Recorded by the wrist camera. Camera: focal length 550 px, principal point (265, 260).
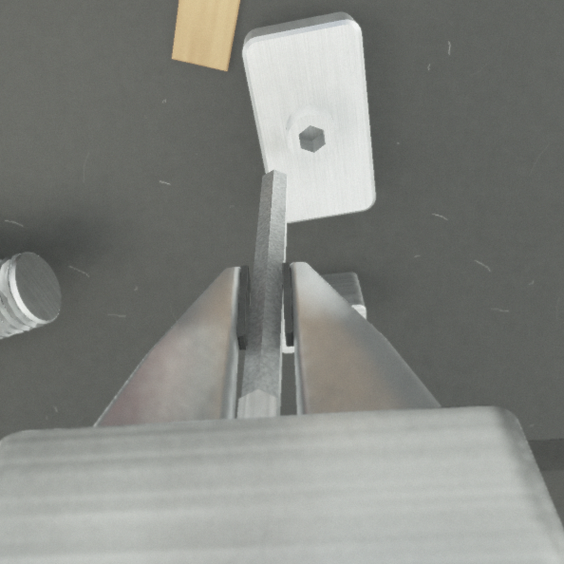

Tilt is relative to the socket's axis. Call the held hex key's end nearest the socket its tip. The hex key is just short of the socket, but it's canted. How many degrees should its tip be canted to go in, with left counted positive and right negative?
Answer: +4°
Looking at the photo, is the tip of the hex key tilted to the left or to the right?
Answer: To the right.
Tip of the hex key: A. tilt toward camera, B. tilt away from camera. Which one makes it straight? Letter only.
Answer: B
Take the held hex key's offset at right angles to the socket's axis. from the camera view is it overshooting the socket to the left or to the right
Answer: to the left
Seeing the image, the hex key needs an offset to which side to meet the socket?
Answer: The right
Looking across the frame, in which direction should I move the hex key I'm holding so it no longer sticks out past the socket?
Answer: To the right.
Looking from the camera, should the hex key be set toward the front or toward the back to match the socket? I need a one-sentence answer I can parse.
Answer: It should be set toward the front.
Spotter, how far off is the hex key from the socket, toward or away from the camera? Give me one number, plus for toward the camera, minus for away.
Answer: -9.4 mm
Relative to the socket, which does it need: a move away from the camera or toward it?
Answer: toward
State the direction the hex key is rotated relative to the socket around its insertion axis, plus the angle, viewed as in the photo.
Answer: clockwise, 5°
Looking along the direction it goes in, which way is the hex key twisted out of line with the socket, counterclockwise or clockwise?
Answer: It's twisted 5° clockwise out of line.
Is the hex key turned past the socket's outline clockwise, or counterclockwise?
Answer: clockwise
